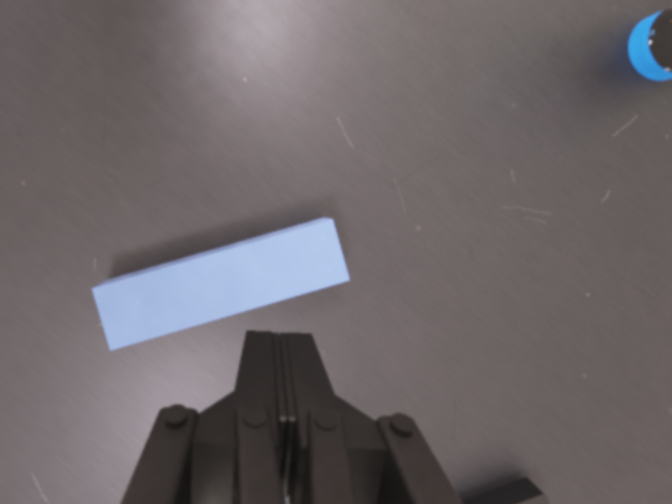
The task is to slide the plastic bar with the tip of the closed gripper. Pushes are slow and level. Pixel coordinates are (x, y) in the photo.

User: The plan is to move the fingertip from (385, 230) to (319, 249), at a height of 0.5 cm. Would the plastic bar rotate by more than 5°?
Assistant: No
